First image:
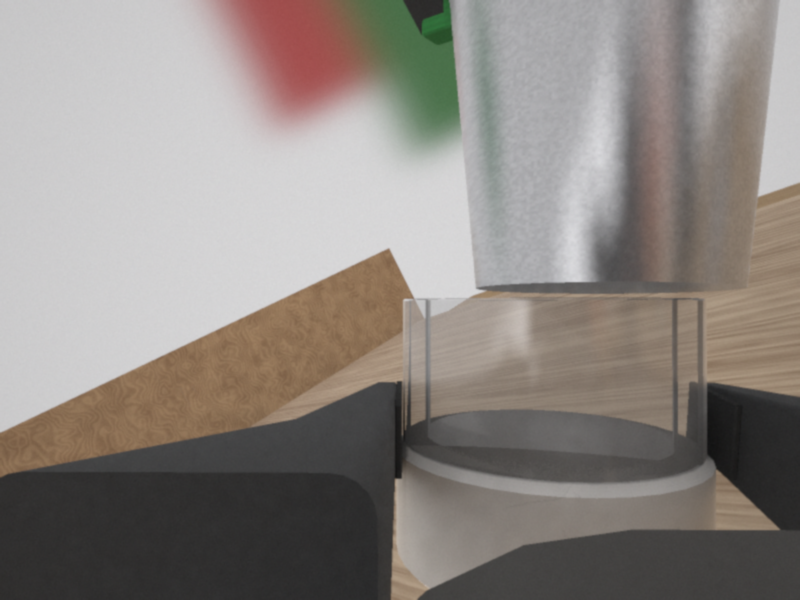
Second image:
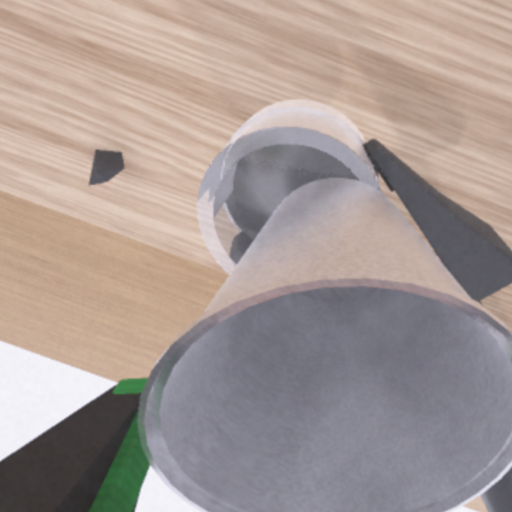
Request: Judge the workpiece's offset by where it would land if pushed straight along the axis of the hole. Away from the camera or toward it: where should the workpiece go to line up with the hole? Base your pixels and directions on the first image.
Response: Away from it
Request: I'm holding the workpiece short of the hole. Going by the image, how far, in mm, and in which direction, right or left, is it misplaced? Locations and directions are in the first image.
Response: 12 mm, right
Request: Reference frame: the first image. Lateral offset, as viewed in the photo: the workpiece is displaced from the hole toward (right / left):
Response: Right
